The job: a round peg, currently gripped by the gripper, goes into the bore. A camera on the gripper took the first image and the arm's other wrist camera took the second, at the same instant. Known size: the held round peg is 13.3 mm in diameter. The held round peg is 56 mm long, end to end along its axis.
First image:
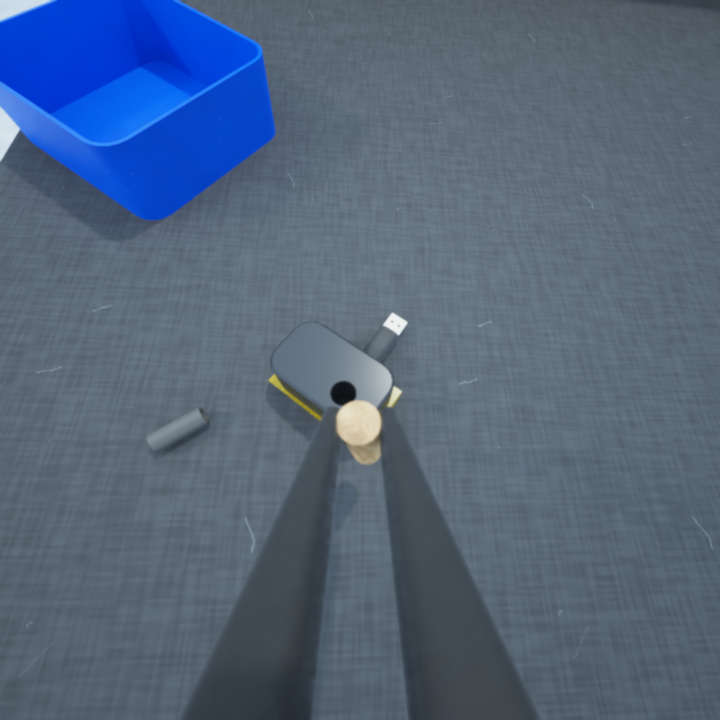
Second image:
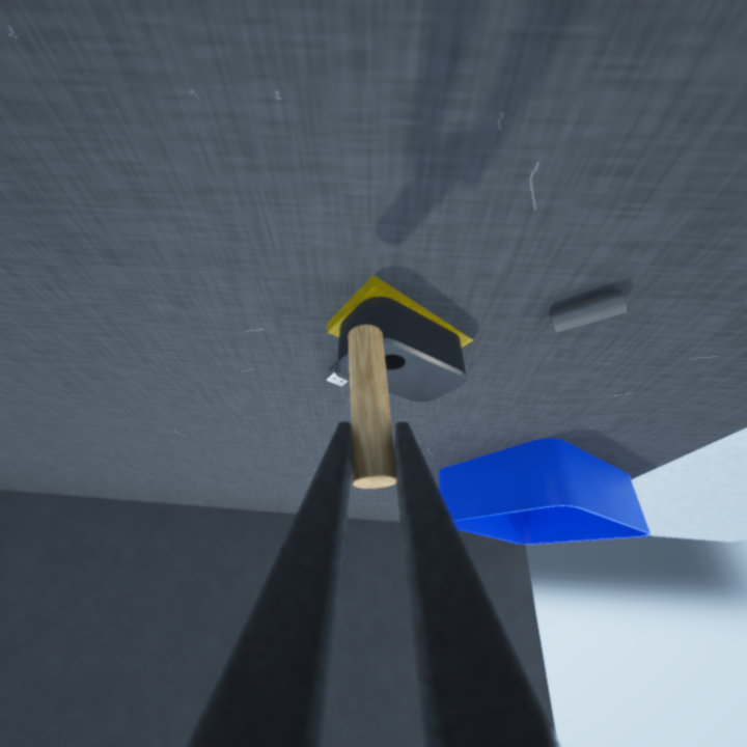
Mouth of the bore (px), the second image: (391, 362)
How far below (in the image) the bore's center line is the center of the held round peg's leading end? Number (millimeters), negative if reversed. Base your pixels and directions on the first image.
29.4
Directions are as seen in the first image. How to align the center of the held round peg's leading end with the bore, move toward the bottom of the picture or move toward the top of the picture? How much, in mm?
Up, 29.4 mm
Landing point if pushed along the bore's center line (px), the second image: (365, 322)
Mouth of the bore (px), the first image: (343, 393)
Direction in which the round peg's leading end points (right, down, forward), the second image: [-0.07, -0.85, 0.53]
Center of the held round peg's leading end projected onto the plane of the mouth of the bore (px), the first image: (366, 451)
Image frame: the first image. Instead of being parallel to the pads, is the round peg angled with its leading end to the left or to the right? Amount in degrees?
Right, 4°
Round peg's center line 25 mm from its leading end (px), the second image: (369, 392)
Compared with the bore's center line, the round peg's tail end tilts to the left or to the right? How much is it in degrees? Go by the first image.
Left, 4°
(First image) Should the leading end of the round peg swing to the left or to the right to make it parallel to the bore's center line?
Left
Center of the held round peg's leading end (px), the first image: (367, 449)
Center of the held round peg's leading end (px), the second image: (365, 336)
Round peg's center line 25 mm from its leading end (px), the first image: (364, 440)
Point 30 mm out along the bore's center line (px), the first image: (340, 370)
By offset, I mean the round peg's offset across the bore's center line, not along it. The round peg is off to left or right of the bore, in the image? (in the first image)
Right
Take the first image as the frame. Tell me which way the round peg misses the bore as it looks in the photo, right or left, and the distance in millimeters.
Right, 11.8 millimeters
